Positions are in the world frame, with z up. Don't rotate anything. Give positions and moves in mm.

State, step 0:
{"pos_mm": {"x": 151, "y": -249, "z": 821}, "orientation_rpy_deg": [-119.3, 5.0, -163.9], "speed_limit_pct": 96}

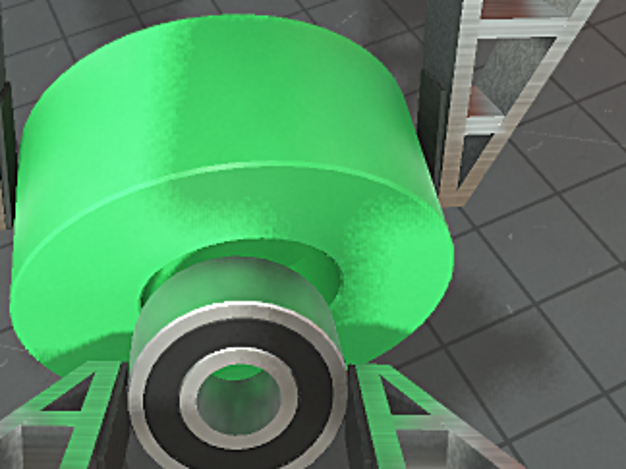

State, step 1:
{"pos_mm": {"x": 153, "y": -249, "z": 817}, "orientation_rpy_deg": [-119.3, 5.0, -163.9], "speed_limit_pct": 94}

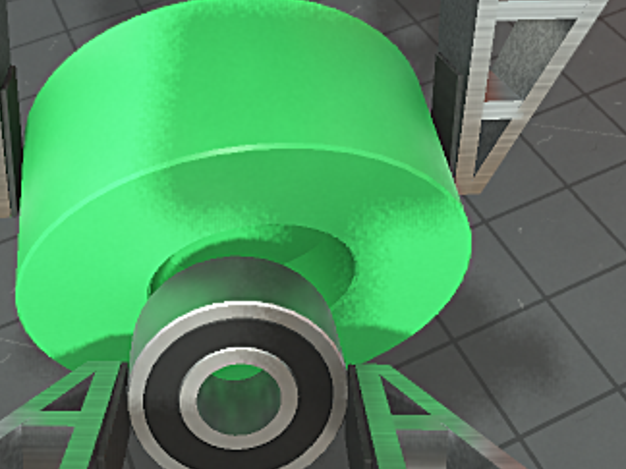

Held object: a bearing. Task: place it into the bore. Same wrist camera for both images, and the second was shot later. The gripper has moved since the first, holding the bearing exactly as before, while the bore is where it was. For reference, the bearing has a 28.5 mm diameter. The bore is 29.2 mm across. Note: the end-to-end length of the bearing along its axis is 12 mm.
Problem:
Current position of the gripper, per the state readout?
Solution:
{"x": 153, "y": -249, "z": 817}
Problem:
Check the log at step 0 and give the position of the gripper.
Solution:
{"x": 151, "y": -249, "z": 821}
